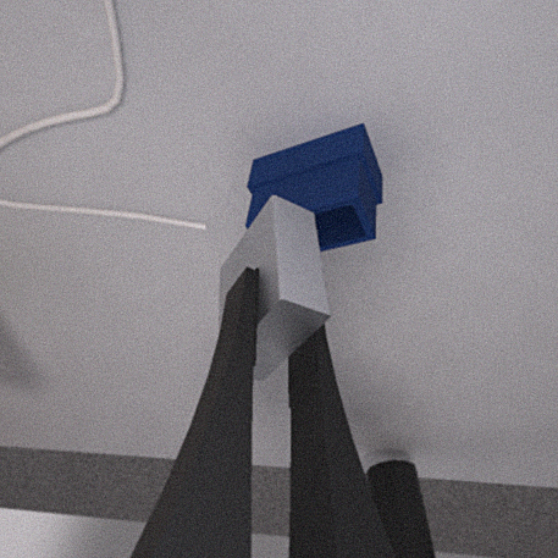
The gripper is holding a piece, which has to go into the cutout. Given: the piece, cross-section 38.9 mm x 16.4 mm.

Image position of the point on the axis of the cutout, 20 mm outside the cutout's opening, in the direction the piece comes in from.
[305, 272]
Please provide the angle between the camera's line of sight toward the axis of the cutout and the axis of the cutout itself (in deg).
45°
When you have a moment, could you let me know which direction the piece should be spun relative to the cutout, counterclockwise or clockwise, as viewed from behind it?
Clockwise
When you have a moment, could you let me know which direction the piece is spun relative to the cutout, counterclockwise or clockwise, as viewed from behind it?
Counterclockwise
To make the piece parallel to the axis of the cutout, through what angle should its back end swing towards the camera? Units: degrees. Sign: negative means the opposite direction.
-4
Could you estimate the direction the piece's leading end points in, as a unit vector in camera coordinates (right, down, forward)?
[-0.06, -0.79, 0.61]
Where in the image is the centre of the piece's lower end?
[264, 243]
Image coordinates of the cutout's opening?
[310, 233]
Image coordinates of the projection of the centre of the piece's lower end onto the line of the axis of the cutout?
[306, 267]
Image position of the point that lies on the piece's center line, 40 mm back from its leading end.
[270, 336]
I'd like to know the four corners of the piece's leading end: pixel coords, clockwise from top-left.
[272, 194], [315, 213], [257, 284], [218, 270]
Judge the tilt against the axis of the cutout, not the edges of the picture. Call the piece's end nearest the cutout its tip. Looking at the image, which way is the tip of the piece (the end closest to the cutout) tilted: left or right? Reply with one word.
left
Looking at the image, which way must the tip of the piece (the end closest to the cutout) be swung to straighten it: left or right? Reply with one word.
right
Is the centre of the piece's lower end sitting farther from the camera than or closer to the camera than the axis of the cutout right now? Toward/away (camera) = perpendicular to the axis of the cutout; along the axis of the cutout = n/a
Closer
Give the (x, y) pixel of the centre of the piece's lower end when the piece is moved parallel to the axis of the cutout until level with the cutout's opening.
[270, 209]
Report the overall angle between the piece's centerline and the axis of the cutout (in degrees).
11°
